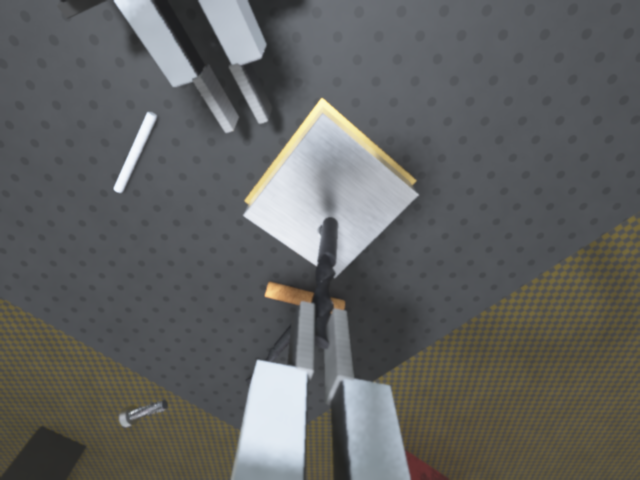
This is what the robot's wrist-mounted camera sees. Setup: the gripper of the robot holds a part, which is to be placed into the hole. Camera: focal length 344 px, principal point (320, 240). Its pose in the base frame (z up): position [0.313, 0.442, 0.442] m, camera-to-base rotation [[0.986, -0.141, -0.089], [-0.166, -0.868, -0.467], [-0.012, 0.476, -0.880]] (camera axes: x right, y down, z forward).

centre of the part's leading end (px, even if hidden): (330, 223)
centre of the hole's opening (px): (326, 231)
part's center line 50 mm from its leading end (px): (326, 266)
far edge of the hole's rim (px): (326, 238)
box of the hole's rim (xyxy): [318, 224, 333, 238]
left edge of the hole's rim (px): (318, 231)
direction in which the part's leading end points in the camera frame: [0.07, -0.47, 0.88]
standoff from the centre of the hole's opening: 10.5 mm
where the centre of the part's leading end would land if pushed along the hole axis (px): (330, 216)
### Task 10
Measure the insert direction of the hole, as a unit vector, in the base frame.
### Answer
[0.00, 0.00, -1.00]
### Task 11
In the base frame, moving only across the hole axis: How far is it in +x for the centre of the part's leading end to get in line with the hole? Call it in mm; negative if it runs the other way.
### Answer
-4.4
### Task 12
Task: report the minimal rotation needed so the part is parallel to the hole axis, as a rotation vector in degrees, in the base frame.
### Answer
[1, 3, 0]
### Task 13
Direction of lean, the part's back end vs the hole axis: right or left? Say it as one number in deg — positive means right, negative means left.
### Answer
-3
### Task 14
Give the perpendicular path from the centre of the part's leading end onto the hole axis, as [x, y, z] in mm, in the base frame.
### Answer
[-4.4, -10.4, 0.0]
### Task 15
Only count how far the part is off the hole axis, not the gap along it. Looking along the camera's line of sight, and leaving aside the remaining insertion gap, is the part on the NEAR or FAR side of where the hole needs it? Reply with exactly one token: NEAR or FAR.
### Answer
NEAR
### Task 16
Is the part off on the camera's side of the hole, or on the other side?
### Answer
the camera's side
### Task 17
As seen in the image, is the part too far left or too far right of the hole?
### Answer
Too far right
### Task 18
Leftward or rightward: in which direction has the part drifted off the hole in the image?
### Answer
Rightward
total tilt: 3°
